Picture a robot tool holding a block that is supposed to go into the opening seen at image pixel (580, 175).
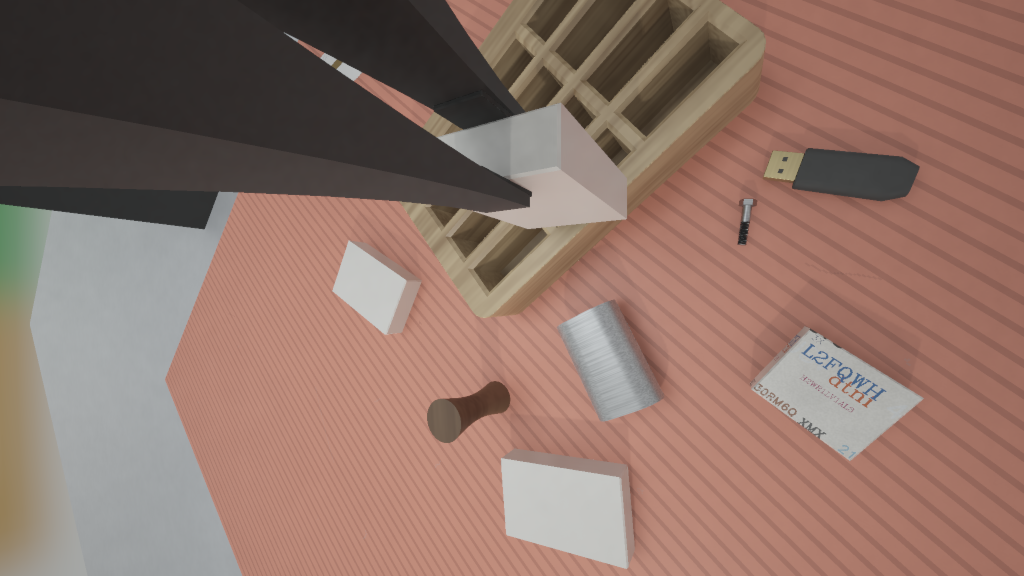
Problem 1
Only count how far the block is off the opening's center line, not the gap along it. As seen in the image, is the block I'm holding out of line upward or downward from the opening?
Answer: downward
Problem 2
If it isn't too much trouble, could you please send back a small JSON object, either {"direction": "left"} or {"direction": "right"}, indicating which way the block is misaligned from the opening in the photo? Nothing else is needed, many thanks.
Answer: {"direction": "right"}
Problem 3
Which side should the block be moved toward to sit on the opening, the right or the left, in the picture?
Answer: left
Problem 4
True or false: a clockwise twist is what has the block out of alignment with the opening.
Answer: True
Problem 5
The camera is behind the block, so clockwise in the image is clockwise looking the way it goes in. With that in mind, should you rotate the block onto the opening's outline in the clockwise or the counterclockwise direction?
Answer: Rotate it in the counterclockwise direction.
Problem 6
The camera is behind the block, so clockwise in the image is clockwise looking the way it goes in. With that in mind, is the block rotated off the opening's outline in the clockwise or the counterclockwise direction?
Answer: It's rotated off in the clockwise direction.
